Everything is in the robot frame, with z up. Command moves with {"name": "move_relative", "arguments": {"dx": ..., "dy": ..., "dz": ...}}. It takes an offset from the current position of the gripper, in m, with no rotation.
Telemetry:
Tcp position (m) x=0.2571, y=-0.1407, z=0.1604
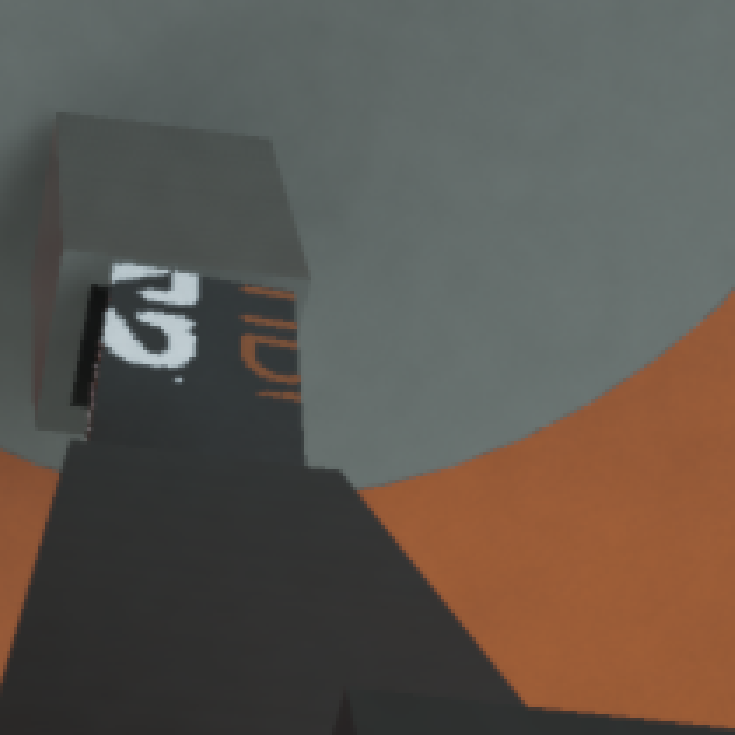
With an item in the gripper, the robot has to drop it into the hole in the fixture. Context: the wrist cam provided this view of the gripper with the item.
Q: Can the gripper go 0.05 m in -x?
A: {"name": "move_relative", "arguments": {"dx": -0.0500, "dy": 0.0000, "dz": 0.0000}}
